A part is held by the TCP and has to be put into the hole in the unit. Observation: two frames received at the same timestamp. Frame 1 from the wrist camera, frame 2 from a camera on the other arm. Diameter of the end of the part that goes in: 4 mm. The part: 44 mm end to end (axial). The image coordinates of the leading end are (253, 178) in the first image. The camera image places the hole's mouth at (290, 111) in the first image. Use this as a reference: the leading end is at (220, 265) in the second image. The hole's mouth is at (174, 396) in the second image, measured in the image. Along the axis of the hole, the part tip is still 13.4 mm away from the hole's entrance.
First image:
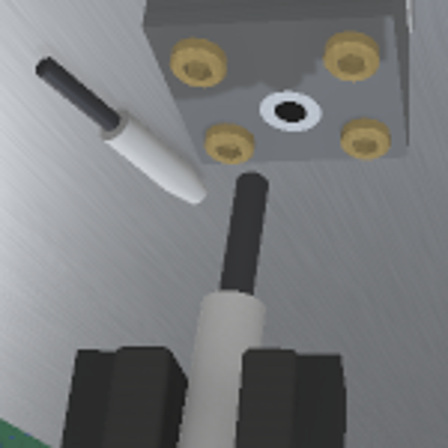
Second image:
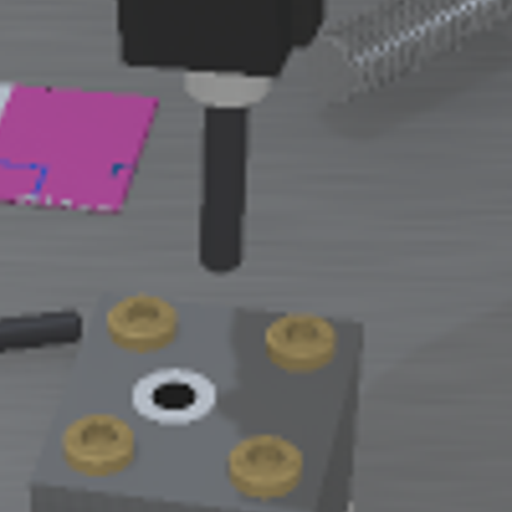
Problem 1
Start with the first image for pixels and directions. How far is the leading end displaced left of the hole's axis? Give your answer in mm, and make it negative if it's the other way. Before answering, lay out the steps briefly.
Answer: Leading end at (253, 178), hole at (290, 111)
Gap along the axis ≈ 13.4 mm
Pushed straight in, it lands at (262, 93)
Its miss has a component of 30.2 px left
Scale that way ≈ 7.69 px/mm
Offset = 30.2 / 7.69 = 3.9 mm
Final answer: +3.9
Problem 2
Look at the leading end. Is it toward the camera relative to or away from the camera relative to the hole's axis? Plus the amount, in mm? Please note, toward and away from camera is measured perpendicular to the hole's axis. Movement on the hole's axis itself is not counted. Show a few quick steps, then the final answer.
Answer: The first image: leading end at (253, 178), hole at (290, 111)
The second image: leading end at (220, 265), hole at (174, 396)
Let g be the gap along the axis, d the offset away from the first image's camera, and s the offset to the right in the first image
s ≈ -3.9 mm
In the first image it looks 8.5 mm out along the axis: 0.77 g + 0.63 d + 0.01 s = 8.5
In the second image it looks 4.3 mm across the axis (right is positive): -0.89 d - 0.45 s = 4.3
Solving: g = 13.4 mm, d = -2.9 mm
Final answer: Toward, 2.9 mm
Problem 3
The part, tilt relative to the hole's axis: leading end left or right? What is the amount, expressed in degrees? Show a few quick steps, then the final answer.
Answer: Leading end at (253, 178)
30 mm back along its center line: (219, 403)
If it were straight, that would be at (230, 404)
The difference has a component of 11.2 px left
At about 9.35 px/mm, that's 11.2 / 9.35 = 1.2 mm
Its back end leans asin(1.2 / 30) = 2° that way, so its leading end points right
Final answer: Right, 2°
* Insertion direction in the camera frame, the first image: [0.01, -0.89, 0.45]
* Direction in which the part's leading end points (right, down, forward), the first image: [0.04, -0.89, 0.46]
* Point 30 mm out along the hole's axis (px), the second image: (174, 119)
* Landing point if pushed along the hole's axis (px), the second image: (218, 381)
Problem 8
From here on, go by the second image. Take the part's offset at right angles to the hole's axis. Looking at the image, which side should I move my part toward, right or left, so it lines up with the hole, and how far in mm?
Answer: Left, 4.3 mm
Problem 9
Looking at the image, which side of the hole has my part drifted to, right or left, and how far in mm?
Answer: Right, 4.3 mm
